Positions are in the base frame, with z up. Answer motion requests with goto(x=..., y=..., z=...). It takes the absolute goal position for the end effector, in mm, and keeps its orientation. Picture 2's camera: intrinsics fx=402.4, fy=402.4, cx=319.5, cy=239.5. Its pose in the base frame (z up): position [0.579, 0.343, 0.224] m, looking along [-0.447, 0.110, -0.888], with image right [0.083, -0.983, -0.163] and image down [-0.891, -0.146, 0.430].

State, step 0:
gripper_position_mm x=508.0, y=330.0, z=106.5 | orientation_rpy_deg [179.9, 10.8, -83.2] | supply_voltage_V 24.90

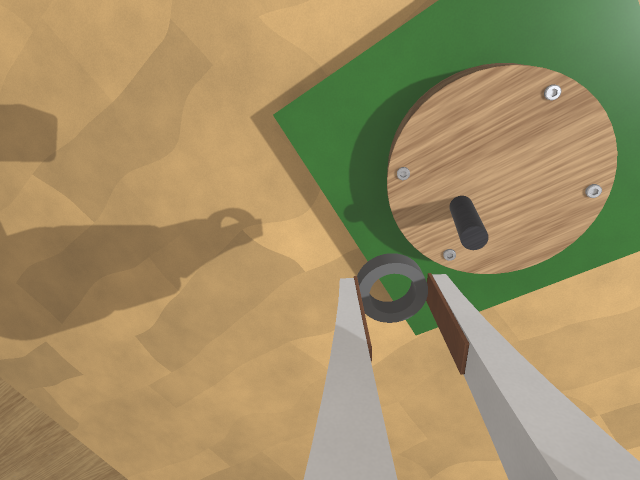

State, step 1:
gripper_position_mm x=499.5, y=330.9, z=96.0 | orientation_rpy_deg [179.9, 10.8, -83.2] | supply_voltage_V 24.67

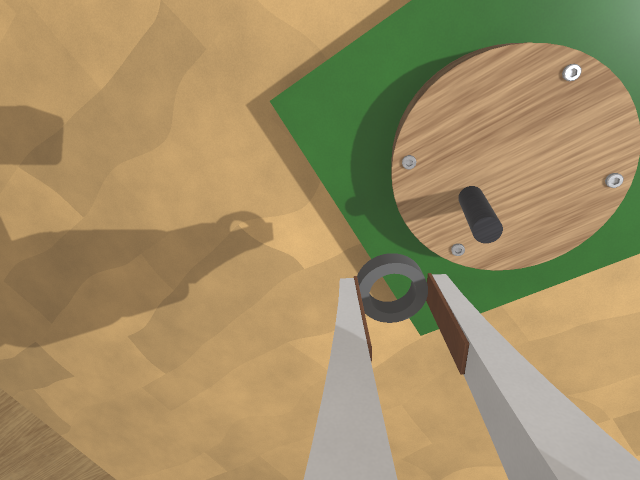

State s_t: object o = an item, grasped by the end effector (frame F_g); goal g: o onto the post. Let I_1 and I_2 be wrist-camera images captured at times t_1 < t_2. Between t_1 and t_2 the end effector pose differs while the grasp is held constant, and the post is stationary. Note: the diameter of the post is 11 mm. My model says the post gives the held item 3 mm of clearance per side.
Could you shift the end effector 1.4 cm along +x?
goto(x=513.5, y=330.9, z=96.0)
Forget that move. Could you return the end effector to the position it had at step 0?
goto(x=508.0, y=330.0, z=106.5)
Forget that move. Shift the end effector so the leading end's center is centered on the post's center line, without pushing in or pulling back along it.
goto(x=520.1, y=296.9, z=96.0)
